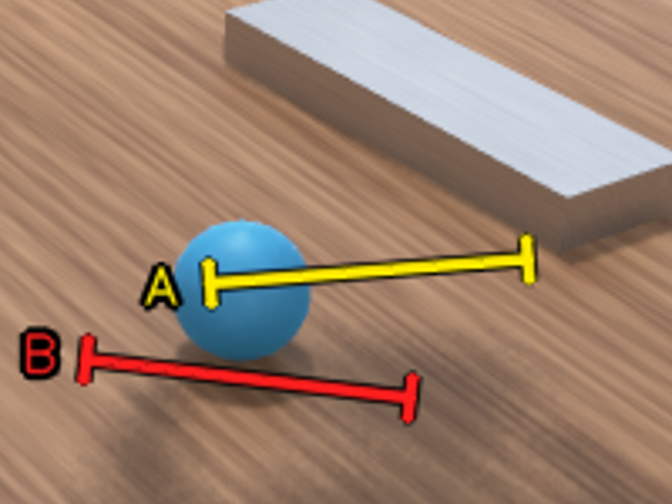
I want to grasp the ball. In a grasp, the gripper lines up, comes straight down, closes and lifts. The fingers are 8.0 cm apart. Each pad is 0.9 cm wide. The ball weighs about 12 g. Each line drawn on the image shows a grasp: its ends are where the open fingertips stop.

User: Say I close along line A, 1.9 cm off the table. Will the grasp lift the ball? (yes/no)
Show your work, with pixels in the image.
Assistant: Open fingertips: (210, 283) and (527, 259)
Way in: a finger hits the ball at (210, 237).
Answer: no
